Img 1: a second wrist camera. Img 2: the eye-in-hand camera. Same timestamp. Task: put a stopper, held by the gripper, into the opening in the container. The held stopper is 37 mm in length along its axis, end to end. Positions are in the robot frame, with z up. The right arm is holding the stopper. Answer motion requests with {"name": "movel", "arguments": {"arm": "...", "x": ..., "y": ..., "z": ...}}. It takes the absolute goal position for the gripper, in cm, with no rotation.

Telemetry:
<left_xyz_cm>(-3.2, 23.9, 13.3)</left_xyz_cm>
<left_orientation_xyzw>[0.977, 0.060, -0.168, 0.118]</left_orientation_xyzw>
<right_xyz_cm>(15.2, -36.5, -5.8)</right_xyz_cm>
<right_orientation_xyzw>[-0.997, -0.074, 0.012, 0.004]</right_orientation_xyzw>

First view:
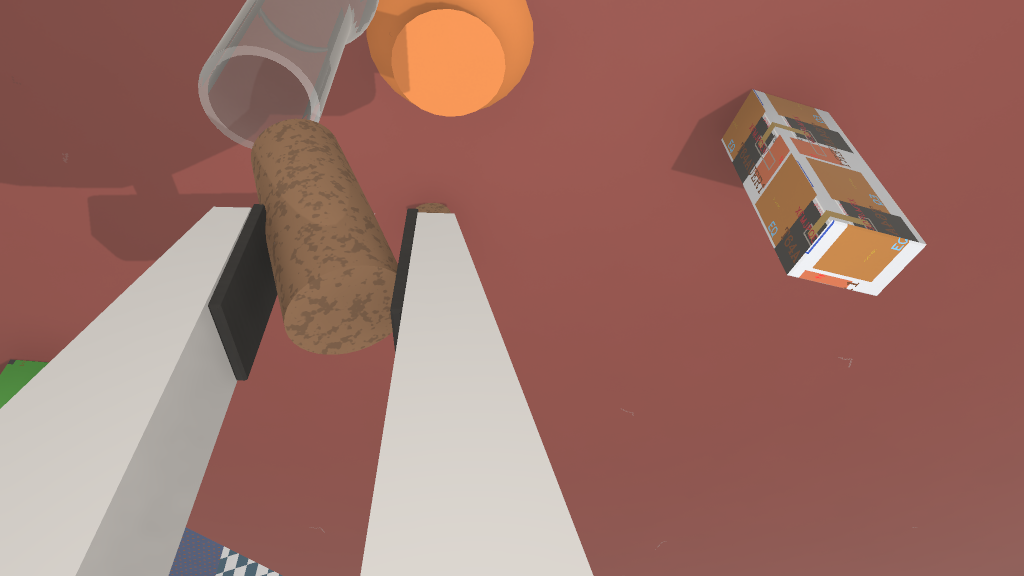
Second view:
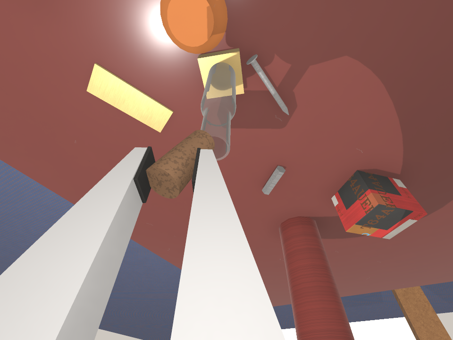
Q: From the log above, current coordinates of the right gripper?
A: (15.2, -36.5, -5.8)
